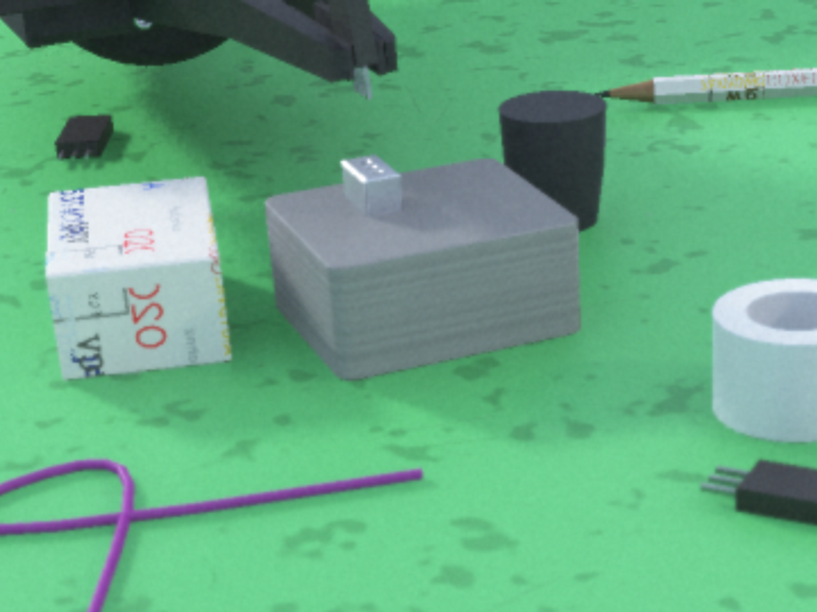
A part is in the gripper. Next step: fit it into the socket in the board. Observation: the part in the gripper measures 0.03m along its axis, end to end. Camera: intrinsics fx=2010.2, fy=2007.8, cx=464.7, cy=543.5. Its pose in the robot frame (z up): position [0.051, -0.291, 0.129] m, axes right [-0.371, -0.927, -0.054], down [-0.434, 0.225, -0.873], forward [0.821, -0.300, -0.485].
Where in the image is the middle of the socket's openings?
[370, 167]

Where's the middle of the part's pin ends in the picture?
[363, 95]

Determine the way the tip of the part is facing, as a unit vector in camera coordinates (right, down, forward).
[0.13, 0.88, 0.46]

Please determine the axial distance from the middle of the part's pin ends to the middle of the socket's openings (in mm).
15.2

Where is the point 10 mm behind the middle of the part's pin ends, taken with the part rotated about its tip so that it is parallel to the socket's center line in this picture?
[359, 45]

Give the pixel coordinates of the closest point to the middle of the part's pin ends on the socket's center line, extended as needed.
[364, 93]

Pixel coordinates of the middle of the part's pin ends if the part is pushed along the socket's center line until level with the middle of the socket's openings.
[369, 168]

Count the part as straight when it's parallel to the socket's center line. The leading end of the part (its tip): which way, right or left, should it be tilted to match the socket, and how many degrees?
Left, 4.4°

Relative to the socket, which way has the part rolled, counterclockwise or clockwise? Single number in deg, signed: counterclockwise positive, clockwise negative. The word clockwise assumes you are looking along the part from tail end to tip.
1.6

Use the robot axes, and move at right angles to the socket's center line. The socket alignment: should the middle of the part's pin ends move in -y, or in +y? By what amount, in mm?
0.5 mm -y

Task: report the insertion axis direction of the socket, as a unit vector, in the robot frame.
[0.00, 0.00, -1.00]

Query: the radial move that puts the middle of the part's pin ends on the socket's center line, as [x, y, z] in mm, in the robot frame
[0.6, -0.5, 0.0]

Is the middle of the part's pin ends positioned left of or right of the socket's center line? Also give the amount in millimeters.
0.3 mm left

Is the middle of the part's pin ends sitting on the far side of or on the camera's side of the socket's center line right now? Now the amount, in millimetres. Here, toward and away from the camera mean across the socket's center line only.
0.7 mm to the camera's side

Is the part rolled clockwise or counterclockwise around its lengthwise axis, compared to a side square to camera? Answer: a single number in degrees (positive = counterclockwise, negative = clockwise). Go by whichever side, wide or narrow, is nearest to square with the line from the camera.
18.4
